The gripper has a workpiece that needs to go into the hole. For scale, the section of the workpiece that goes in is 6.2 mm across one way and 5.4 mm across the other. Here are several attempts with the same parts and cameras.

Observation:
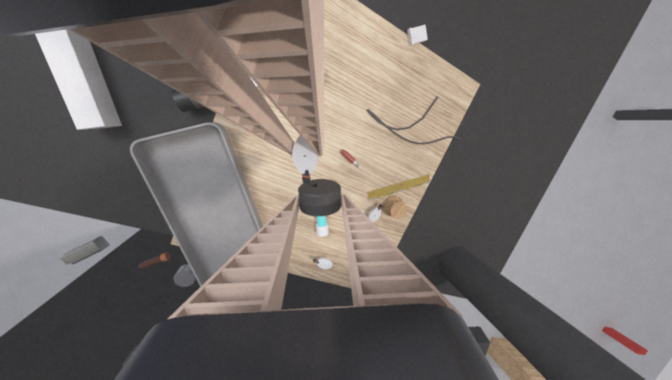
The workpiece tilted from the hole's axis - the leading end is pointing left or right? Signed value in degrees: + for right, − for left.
0

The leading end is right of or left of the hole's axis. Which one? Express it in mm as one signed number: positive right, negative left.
-4.6

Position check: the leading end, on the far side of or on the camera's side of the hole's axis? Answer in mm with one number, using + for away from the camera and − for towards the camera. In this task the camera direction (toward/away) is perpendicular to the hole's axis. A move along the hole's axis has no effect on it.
-2.0
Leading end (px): (307, 182)

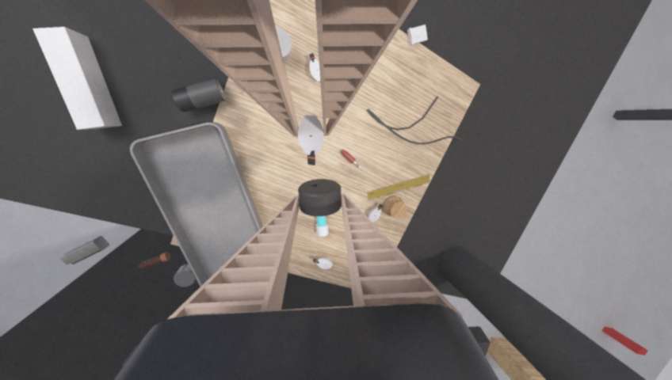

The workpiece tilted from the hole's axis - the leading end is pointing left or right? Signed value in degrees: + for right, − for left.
0

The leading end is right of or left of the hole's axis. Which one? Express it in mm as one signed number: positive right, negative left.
0.0

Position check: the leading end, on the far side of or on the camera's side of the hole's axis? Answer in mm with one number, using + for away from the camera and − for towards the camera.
0.0
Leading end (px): (312, 164)

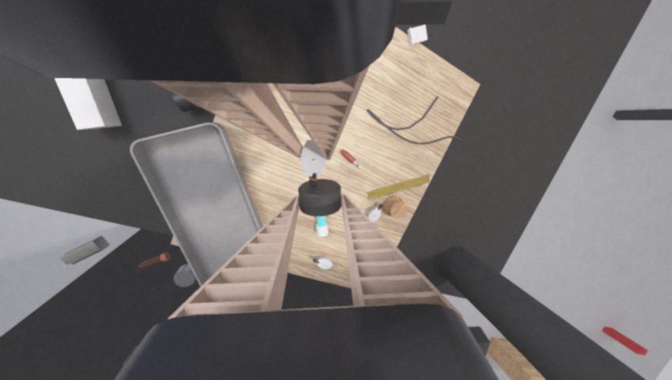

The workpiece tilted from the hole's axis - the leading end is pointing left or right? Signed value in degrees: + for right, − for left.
-2

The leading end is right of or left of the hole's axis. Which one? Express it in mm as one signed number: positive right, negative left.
0.1

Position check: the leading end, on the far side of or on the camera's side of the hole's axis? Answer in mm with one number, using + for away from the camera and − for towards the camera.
-0.4
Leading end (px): (314, 185)

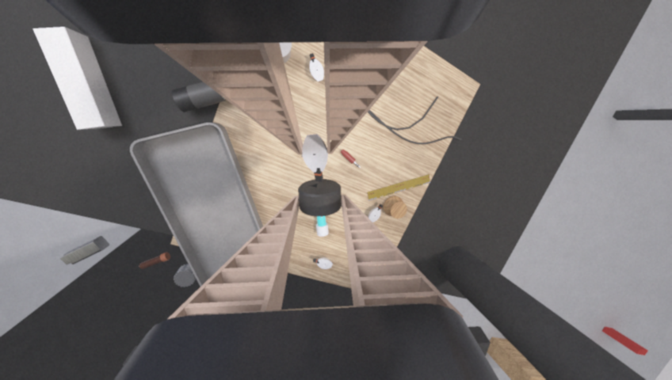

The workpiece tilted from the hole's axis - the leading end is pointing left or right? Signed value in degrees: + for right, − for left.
7

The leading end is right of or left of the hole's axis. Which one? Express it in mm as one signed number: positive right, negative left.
4.7
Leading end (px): (320, 180)

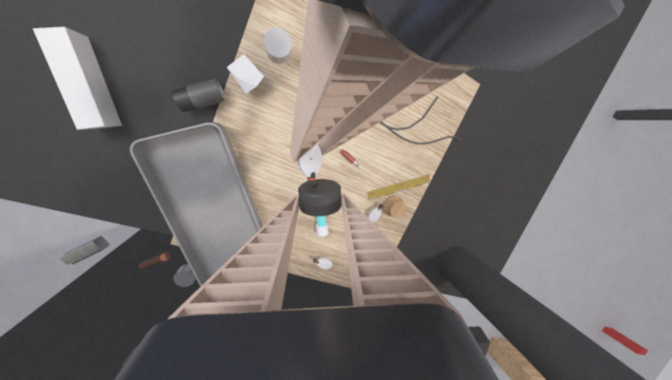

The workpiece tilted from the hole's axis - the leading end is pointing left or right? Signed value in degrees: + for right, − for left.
2

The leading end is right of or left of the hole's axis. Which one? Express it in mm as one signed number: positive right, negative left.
-1.3
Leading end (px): (312, 185)
